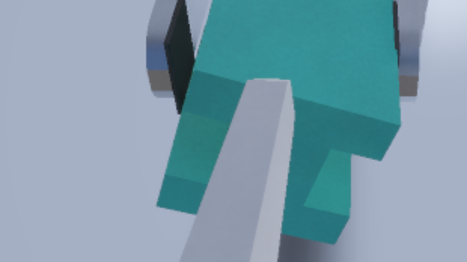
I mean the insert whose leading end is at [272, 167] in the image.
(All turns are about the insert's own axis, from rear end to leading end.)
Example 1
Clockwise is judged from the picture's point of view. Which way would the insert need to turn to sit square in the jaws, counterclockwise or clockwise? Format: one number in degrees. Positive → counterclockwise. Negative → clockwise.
+19

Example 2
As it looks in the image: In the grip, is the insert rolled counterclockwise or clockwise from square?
clockwise

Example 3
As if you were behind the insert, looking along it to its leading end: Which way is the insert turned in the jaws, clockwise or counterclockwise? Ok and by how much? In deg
counterclockwise, 19°

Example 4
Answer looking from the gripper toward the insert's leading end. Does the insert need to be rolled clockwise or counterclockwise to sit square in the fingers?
clockwise
